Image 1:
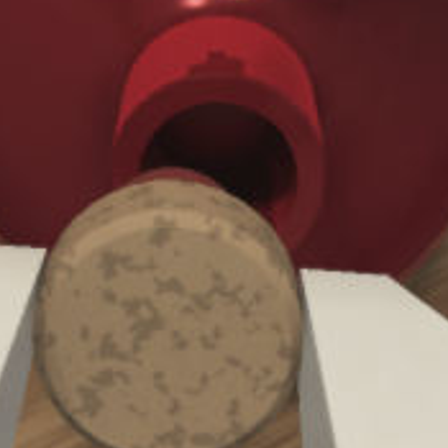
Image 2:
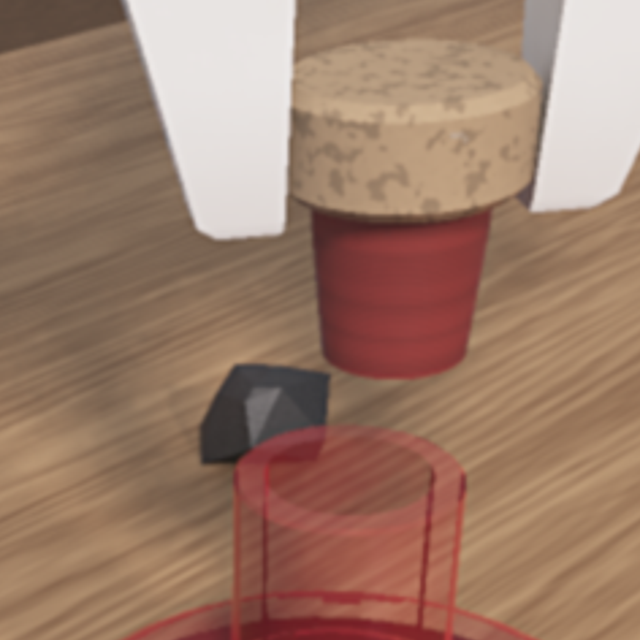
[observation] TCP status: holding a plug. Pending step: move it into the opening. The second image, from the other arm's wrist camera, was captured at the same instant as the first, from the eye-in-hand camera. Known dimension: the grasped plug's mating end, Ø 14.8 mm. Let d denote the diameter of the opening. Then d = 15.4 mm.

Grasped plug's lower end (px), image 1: (172, 235)
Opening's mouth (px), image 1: (217, 179)
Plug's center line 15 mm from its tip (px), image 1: (169, 301)
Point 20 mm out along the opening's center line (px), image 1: (217, 257)
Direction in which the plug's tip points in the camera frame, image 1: [0.00, -0.18, 0.98]
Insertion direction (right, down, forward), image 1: [0.02, -0.19, 0.98]
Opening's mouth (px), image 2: (349, 474)
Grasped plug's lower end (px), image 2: (393, 349)
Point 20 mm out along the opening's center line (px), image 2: (359, 259)
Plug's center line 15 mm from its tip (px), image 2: (402, 177)
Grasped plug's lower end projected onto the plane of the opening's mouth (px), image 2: (386, 461)
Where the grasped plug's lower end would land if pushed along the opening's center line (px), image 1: (175, 194)

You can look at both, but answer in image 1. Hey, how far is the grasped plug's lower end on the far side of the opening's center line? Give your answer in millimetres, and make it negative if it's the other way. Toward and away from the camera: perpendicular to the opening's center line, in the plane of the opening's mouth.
1.7

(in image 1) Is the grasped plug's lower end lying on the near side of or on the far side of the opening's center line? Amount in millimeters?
1.7 mm to the far side

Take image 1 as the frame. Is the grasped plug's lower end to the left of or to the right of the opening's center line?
Left

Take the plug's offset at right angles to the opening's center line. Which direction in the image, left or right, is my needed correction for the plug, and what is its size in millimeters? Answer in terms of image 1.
Right, 4.0 mm

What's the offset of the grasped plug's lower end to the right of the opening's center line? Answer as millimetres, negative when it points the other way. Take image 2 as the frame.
3.3
